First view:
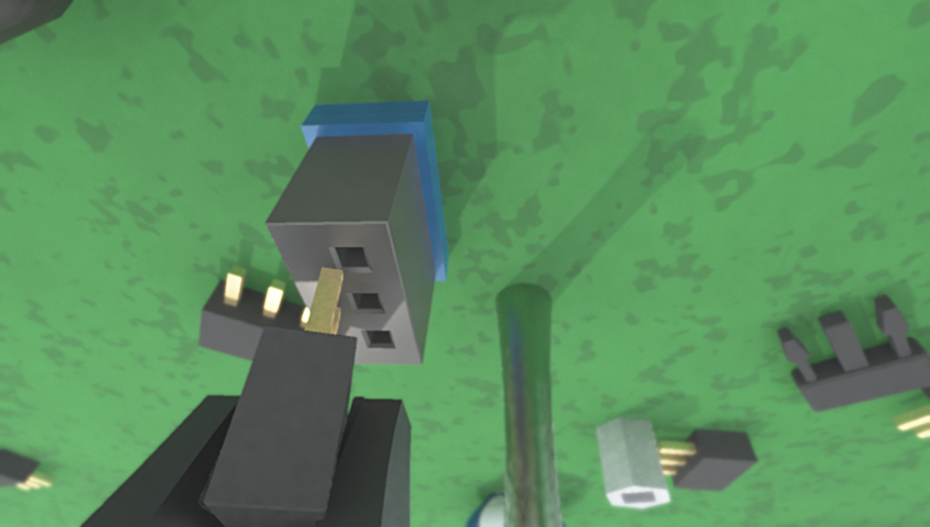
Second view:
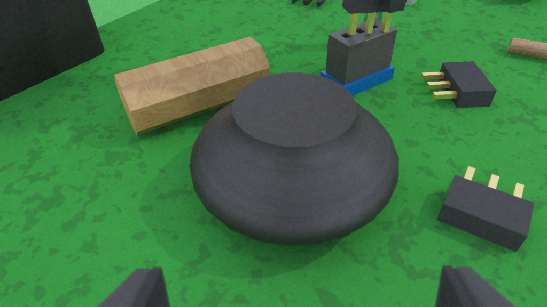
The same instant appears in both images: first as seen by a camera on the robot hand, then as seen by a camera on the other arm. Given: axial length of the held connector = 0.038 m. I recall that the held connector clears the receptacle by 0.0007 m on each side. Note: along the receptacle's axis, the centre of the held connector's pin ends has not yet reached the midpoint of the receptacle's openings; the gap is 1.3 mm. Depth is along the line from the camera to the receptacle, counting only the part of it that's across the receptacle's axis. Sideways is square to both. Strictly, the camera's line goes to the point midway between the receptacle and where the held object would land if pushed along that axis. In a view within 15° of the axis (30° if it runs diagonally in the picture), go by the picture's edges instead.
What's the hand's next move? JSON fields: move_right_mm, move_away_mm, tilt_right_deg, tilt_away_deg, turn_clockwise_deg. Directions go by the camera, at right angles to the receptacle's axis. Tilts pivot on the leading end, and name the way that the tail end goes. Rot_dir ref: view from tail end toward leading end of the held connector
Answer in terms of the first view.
{"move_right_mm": 6.0, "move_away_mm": -3.7, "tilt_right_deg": -5, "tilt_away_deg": -4, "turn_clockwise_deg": -18}
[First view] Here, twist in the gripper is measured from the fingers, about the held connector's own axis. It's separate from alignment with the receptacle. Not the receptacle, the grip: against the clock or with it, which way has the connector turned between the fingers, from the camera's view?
with
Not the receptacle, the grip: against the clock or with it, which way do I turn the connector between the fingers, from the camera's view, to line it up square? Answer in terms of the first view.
against
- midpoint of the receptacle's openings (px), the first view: (366, 303)
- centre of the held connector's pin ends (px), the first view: (331, 311)
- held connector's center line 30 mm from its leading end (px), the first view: (291, 474)
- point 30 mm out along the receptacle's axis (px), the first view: (322, 458)
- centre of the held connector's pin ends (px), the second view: (368, 32)
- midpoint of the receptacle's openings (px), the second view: (360, 30)
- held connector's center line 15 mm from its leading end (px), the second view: (372, 9)
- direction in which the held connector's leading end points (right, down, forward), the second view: [-0.03, 0.78, 0.62]
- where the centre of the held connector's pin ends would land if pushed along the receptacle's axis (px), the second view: (368, 34)
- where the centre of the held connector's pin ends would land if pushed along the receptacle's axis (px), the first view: (332, 306)
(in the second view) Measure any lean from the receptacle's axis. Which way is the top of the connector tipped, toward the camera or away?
away
